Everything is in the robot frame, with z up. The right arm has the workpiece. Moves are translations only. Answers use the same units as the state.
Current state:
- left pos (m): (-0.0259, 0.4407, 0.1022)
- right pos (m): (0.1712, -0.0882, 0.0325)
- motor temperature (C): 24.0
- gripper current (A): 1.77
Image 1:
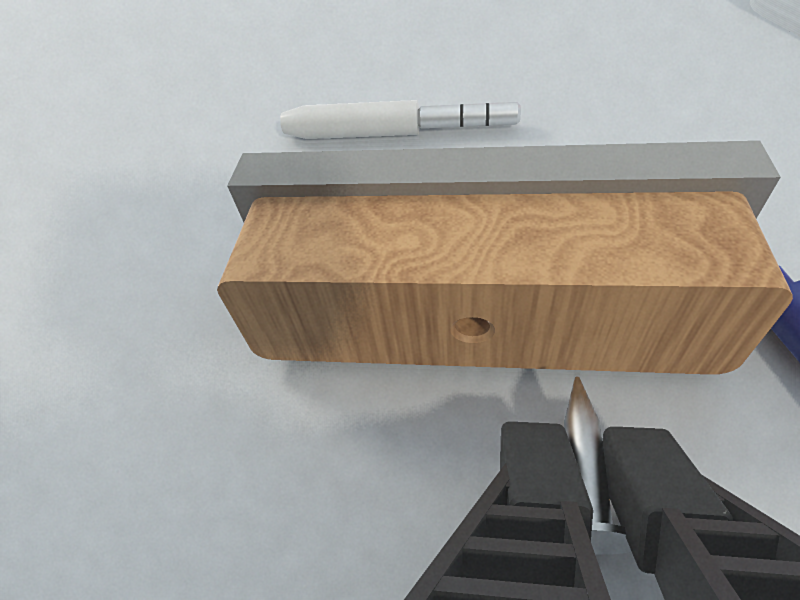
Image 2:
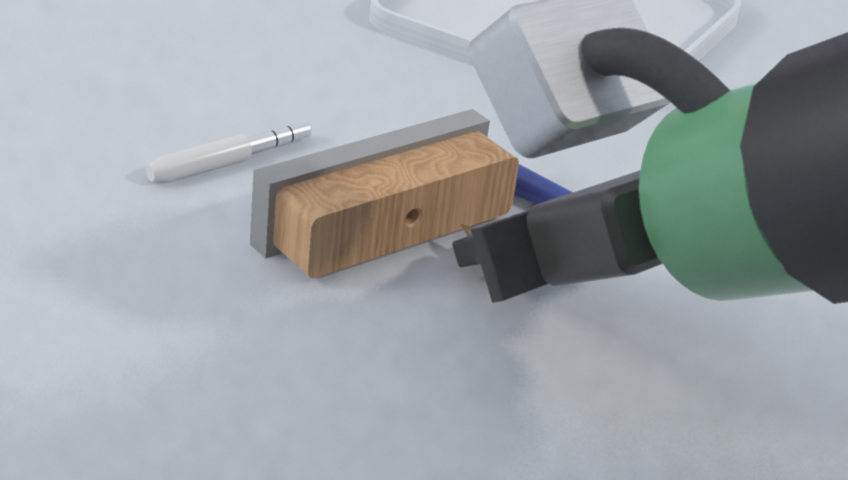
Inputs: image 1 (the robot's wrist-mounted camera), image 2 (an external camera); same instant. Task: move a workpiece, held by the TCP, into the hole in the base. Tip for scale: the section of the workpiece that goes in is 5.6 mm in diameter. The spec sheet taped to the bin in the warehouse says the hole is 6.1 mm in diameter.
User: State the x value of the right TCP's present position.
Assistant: 0.1712
